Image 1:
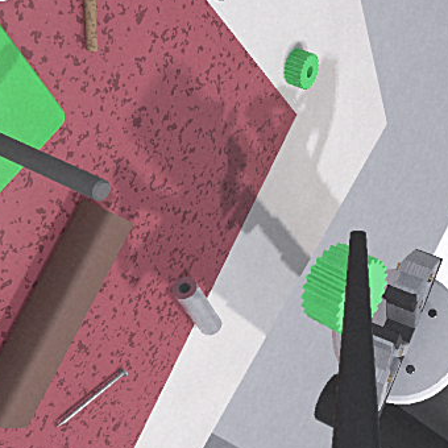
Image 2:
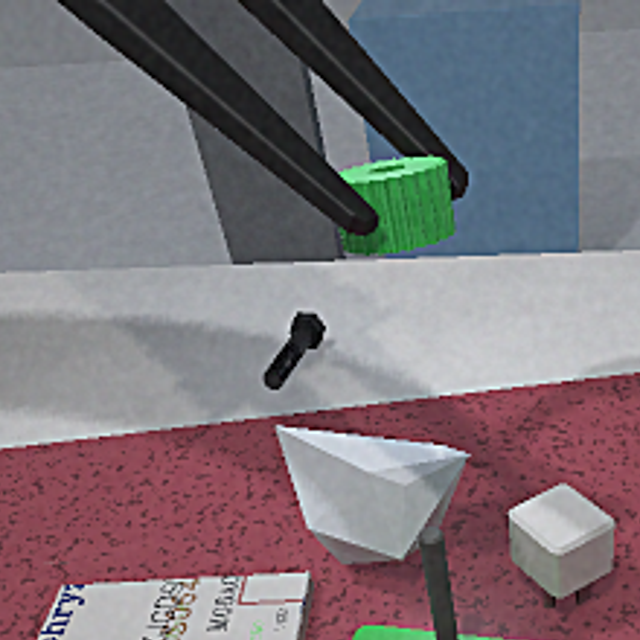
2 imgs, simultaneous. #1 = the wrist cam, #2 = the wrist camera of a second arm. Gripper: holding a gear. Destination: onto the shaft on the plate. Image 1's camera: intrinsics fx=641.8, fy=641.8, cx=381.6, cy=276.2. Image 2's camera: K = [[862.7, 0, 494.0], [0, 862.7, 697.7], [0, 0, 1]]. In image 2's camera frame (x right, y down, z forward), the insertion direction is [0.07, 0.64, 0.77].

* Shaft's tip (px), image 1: (103, 191)
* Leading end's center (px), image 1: (327, 280)
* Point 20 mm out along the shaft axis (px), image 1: (154, 214)
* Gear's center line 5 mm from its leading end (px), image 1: (342, 287)
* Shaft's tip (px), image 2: (430, 533)
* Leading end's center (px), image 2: (399, 239)
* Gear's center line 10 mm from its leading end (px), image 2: (389, 182)
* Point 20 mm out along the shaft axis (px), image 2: (420, 471)
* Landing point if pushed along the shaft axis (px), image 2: (443, 539)
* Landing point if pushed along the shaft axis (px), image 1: (114, 184)

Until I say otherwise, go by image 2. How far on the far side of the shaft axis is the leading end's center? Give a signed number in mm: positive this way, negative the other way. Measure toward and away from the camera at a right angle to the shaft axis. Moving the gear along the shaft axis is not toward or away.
-3.4

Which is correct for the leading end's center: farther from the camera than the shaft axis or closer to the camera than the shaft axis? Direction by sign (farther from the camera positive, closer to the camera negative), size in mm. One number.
-3.4

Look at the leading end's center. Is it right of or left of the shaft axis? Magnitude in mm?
Right, 3.3 mm

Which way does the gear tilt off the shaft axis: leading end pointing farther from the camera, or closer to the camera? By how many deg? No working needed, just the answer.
Closer, 11 degrees

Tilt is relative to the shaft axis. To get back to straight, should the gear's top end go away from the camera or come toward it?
Toward

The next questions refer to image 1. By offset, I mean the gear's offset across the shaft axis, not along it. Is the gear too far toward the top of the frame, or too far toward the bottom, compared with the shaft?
Too far toward the top

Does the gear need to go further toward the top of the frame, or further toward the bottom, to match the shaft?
Further toward the bottom
